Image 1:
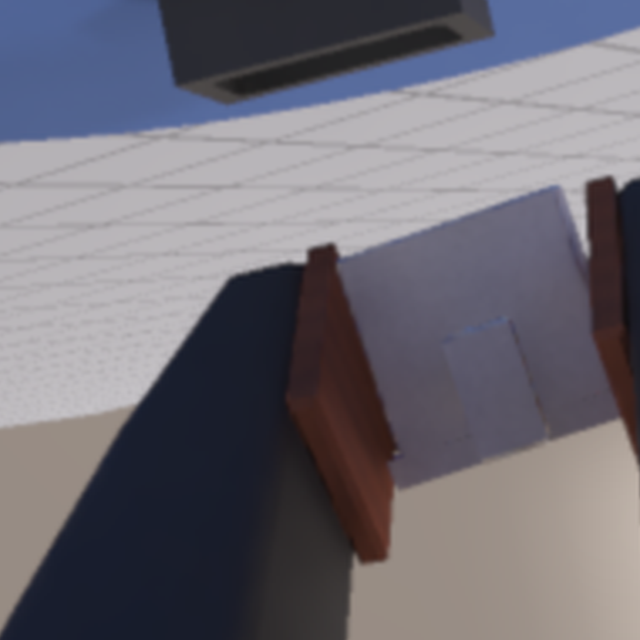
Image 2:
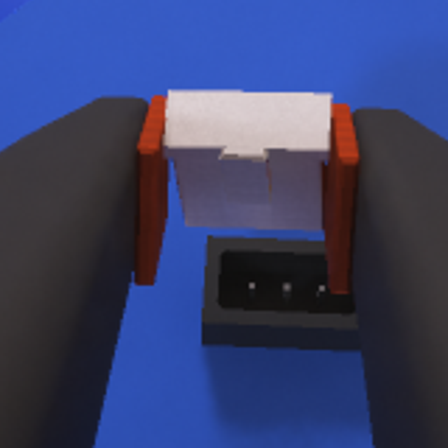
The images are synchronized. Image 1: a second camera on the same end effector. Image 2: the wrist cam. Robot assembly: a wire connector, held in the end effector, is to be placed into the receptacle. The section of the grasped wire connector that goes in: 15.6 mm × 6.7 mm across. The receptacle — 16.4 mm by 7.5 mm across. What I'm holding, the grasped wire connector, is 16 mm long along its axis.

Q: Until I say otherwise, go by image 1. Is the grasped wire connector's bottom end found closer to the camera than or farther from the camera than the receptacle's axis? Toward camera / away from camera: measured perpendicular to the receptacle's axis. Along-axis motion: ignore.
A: Farther
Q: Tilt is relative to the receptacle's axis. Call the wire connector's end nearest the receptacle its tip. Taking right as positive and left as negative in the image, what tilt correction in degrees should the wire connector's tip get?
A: 7°
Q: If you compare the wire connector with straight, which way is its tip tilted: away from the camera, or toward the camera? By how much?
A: Toward the camera, 5 degrees
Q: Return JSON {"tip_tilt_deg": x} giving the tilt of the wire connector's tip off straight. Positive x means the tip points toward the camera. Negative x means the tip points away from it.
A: {"tip_tilt_deg": 5}
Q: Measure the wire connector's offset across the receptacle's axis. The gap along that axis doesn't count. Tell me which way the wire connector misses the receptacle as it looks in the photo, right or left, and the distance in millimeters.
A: Right, 5.0 millimeters
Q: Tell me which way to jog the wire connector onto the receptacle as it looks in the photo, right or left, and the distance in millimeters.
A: Left, 5.0 millimeters
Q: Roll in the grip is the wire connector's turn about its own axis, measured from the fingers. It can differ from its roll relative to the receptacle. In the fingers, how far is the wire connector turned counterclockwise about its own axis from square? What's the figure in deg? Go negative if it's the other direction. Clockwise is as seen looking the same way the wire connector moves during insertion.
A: -2
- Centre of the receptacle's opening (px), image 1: [339, 61]
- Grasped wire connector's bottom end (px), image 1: [448, 221]
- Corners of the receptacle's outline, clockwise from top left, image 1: [207, 83], [443, 22], [466, 39], [242, 97]
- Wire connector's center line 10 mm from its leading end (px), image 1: [496, 361]
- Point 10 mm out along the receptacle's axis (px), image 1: [369, 206]
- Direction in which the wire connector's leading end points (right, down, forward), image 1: [-0.32, -0.94, 0.07]
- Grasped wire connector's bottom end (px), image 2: [256, 204]
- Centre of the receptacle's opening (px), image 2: [287, 281]
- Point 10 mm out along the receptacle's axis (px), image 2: [292, 246]
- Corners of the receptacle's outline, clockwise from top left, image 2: [220, 249], [356, 255], [357, 315], [217, 308]
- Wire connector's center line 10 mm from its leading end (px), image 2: [250, 152]
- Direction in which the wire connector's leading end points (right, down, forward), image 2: [0.05, 0.67, 0.74]
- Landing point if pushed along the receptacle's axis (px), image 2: [253, 248]
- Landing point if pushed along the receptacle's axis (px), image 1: [412, 54]
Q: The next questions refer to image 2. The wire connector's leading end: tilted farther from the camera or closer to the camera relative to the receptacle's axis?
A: Closer
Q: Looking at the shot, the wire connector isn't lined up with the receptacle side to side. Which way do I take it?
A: Right
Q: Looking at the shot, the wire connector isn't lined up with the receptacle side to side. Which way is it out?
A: Left
